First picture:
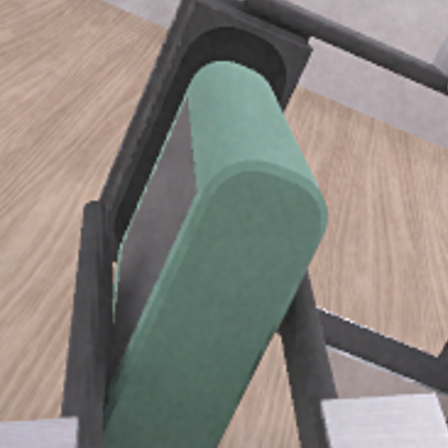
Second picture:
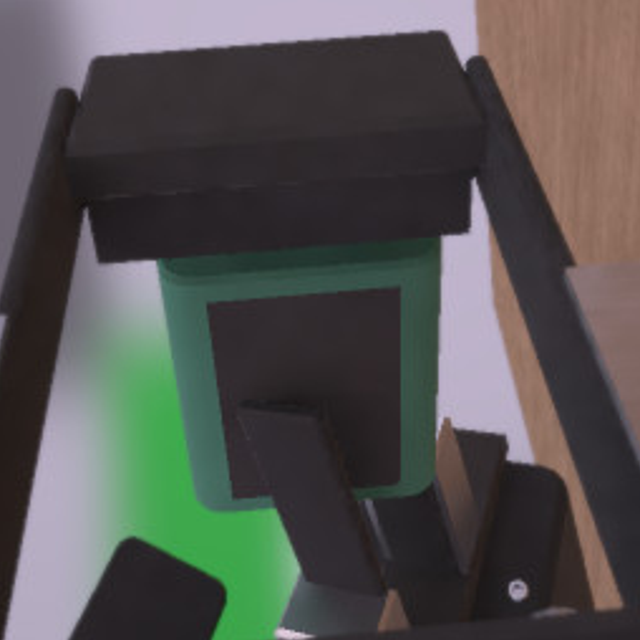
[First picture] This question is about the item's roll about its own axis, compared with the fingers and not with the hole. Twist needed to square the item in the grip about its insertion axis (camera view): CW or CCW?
CCW

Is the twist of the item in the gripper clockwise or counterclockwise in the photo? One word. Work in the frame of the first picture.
clockwise

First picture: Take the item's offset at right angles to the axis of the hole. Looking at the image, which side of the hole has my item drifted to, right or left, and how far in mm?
Left, 1.5 mm

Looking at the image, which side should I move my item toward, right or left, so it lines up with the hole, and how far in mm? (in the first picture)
Right, 1.5 mm

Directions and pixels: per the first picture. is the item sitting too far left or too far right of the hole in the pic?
too far left

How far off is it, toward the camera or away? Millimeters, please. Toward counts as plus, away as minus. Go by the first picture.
-2.1 mm

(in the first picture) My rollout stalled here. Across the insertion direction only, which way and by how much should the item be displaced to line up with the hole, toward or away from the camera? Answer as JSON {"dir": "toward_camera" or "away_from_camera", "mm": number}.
{"dir": "toward_camera", "mm": 2.1}
